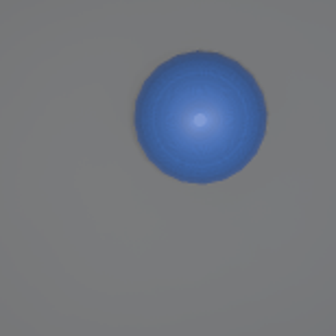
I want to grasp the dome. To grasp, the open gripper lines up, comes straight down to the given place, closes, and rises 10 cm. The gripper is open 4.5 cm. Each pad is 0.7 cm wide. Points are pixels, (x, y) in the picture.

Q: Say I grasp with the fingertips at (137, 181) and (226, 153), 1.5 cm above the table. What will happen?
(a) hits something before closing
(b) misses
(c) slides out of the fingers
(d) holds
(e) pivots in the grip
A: a
